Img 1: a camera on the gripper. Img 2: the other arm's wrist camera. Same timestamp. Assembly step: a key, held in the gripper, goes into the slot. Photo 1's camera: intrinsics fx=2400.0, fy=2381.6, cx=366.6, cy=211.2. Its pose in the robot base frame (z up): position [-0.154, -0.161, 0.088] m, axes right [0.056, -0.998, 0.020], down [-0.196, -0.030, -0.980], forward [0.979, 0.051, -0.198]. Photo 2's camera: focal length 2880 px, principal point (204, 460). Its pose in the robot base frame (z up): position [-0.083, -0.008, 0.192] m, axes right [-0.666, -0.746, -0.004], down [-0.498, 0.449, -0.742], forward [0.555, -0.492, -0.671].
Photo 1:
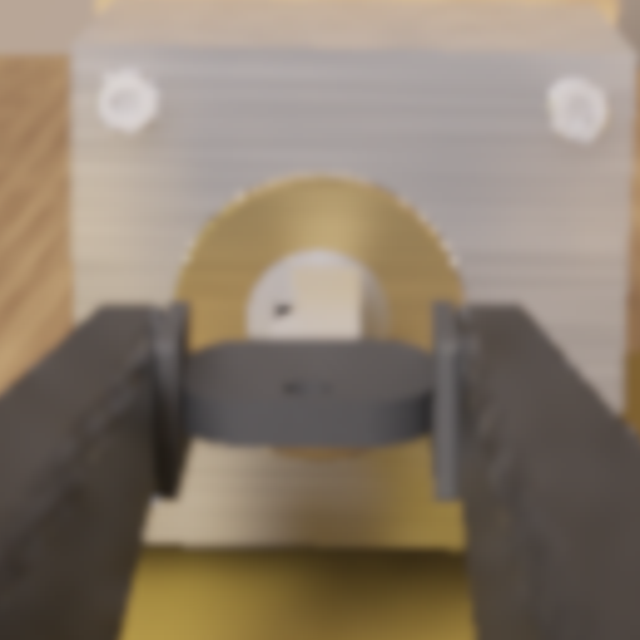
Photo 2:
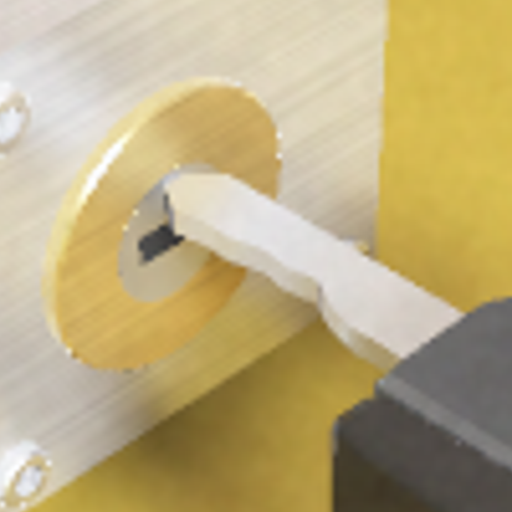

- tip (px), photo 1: (319, 276)
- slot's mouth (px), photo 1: (318, 320)
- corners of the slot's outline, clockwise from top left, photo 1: (274, 303), (363, 305), (362, 337), (274, 336)
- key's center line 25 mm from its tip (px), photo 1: (313, 339)
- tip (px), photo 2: (173, 192)
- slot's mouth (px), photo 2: (173, 232)
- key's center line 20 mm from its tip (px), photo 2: (335, 290)
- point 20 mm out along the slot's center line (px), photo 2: (333, 330)
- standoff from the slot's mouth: 0 mm
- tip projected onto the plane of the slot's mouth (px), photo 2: (172, 192)
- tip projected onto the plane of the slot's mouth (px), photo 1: (319, 275)
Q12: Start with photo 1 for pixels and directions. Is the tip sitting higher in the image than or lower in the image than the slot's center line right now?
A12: higher
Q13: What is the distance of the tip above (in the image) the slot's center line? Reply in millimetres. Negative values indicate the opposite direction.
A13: 5
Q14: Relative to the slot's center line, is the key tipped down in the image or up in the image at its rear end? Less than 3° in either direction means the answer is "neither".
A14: neither
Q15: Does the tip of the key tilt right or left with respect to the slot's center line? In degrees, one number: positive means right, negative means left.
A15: 0
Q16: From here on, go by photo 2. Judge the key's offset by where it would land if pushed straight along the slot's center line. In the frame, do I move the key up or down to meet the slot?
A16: down
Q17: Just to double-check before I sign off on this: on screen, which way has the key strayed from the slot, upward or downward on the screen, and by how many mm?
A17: Upward, 3 mm
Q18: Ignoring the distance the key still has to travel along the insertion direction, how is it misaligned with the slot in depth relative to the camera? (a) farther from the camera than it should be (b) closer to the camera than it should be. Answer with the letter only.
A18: b
